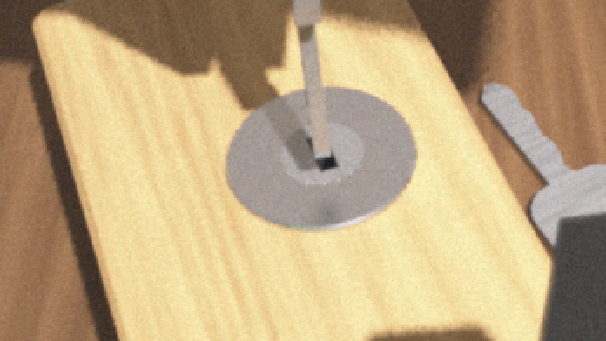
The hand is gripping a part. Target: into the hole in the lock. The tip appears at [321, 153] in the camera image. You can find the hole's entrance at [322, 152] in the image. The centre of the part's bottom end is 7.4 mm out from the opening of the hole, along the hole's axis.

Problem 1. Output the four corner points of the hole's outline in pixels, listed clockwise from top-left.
[306, 139], [324, 133], [339, 166], [320, 172]
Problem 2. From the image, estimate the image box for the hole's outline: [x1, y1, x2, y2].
[306, 133, 339, 172]
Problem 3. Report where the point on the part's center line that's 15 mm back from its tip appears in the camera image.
[312, 75]
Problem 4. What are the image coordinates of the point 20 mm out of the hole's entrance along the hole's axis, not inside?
[313, 67]
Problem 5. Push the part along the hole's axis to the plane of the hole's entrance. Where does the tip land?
[325, 182]
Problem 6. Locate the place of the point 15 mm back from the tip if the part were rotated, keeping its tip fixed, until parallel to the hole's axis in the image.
[314, 86]
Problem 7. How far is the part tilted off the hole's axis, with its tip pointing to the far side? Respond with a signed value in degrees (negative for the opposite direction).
-9
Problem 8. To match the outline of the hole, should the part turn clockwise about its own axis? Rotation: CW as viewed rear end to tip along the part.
No
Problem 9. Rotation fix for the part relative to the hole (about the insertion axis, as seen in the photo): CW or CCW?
CCW
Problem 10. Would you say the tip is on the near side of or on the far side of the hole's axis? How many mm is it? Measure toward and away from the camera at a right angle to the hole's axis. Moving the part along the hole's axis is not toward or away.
Near side, 6.2 mm
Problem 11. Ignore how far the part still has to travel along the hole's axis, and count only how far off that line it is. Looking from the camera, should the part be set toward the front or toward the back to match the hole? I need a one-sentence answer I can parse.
It should be set toward the back.
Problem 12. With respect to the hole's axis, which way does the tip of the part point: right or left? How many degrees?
Right, 1°
